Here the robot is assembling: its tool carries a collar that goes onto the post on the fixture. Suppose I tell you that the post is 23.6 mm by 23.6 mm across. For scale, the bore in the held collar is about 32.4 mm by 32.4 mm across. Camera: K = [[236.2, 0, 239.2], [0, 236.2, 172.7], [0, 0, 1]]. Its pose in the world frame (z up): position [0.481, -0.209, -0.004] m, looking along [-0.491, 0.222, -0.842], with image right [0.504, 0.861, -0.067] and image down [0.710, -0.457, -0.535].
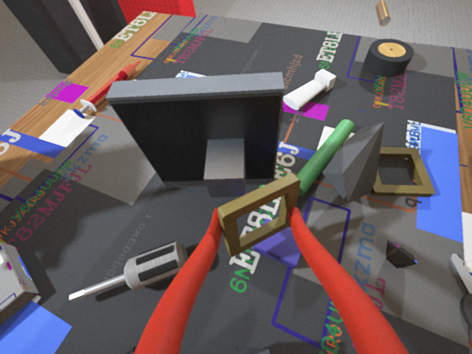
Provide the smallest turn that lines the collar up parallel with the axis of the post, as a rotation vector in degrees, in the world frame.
[5, 8, -29]

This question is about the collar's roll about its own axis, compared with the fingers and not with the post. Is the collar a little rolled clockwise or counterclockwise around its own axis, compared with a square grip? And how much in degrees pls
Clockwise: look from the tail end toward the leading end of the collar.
Counterclockwise, 3 degrees
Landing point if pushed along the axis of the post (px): [256, 189]

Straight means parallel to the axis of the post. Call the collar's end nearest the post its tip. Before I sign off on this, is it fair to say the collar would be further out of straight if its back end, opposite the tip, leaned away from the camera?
No

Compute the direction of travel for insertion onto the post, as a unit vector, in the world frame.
[-0.86, 0.51, 0.00]
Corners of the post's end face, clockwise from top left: [203, 179], [243, 178], [245, 196], [210, 197]
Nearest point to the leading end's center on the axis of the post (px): [225, 212]

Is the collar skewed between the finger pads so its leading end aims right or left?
Left

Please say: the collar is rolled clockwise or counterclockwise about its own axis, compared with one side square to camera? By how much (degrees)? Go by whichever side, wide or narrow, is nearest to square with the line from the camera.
Clockwise, 18 degrees
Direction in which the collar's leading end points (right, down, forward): [-0.47, -0.63, 0.62]
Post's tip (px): [226, 188]
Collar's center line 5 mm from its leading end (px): [262, 219]
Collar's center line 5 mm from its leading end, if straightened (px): [258, 221]
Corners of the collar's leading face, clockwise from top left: [216, 207], [294, 171], [287, 217], [226, 249]
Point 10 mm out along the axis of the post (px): [225, 202]

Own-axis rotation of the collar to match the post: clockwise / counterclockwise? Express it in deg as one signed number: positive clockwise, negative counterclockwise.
-2

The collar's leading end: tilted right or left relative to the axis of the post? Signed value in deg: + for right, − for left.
-28

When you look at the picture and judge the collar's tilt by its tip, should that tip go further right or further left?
The tip should go further right.
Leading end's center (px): [257, 213]

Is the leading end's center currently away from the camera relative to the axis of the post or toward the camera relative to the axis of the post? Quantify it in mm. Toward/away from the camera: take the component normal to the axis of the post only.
Away, 1 mm
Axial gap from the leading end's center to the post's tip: 16 mm

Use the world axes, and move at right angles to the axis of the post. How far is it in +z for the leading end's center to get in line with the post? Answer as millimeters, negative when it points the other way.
2
